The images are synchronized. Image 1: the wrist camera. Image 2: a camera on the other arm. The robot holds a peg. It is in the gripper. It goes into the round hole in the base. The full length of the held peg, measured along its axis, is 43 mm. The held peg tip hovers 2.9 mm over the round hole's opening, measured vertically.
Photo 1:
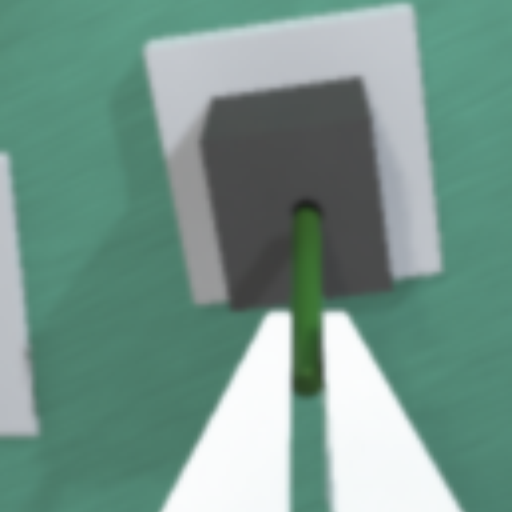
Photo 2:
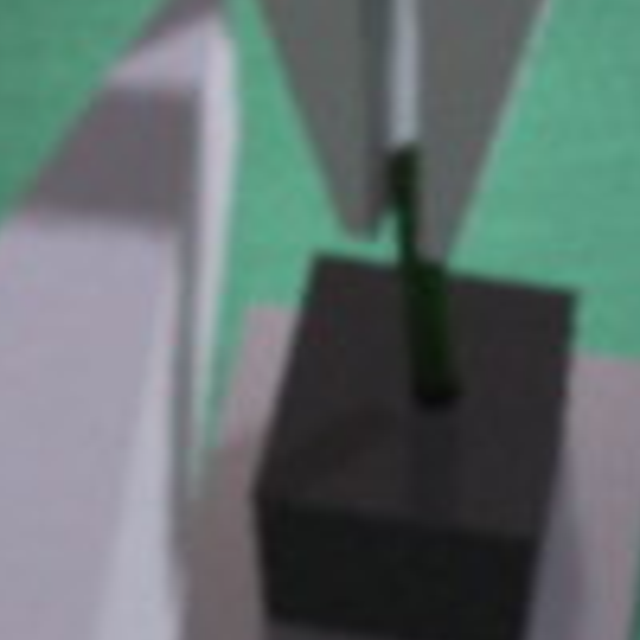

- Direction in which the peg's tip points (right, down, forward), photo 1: [0.00, -0.47, 0.88]
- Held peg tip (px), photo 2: (432,372)
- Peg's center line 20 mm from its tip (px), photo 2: (424,281)
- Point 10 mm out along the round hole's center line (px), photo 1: (307,238)
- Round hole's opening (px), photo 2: (433,388)
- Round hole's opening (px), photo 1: (306,215)
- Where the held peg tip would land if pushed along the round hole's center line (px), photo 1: (305,214)
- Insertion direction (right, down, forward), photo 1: [0.00, -0.34, 0.94]
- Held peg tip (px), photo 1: (305,221)
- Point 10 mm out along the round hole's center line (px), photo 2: (434,334)
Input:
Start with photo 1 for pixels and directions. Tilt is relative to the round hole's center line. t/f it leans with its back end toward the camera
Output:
false
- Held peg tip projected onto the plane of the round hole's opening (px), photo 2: (432,387)
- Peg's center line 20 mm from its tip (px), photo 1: (306,288)
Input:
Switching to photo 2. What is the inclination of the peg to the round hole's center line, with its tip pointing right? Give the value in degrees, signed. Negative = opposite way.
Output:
3
